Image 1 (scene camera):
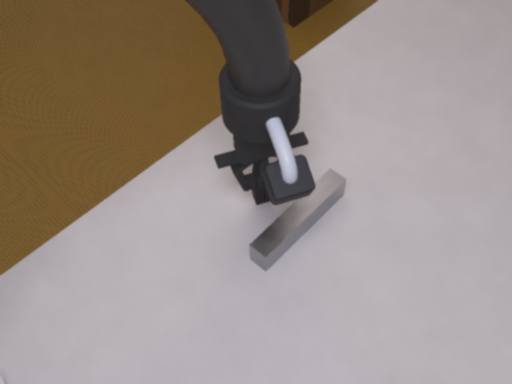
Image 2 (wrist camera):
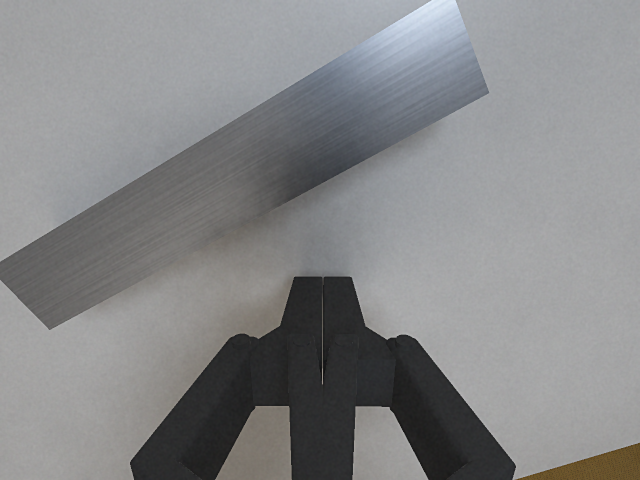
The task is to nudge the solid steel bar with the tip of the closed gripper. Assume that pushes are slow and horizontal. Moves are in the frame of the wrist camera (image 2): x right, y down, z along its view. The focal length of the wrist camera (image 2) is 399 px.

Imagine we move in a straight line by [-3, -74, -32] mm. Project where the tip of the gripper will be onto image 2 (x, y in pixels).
[312, 31]

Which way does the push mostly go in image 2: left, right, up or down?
up

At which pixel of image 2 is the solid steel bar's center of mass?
[228, 174]

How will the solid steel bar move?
It slides, and turns counterclockwise by about 30° (seen from above).

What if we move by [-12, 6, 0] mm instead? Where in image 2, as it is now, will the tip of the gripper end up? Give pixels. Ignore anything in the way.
[289, 314]
